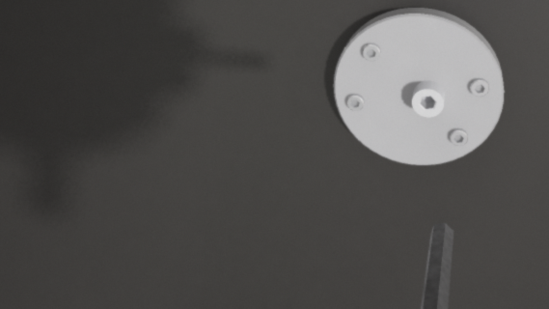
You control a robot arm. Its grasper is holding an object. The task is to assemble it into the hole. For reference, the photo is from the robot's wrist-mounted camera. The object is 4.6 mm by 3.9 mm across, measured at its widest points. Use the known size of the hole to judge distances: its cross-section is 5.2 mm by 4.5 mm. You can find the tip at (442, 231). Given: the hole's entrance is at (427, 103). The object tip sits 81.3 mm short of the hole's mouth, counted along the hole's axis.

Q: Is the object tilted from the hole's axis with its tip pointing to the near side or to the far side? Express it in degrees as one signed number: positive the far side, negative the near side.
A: 6
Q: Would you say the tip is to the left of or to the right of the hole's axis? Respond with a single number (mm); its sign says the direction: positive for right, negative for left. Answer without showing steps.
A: 6.3
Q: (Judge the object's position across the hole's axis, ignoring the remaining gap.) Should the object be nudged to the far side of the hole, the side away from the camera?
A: Yes
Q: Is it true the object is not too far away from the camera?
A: Yes
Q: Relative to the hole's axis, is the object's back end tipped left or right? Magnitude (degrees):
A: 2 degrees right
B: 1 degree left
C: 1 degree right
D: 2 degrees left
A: D
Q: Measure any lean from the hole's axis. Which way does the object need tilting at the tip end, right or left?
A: Left
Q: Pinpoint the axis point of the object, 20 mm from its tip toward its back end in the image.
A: (435, 299)
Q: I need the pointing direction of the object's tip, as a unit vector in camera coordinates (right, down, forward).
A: [0.25, -0.27, 0.93]
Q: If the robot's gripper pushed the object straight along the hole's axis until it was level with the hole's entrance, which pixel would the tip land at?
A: (451, 63)
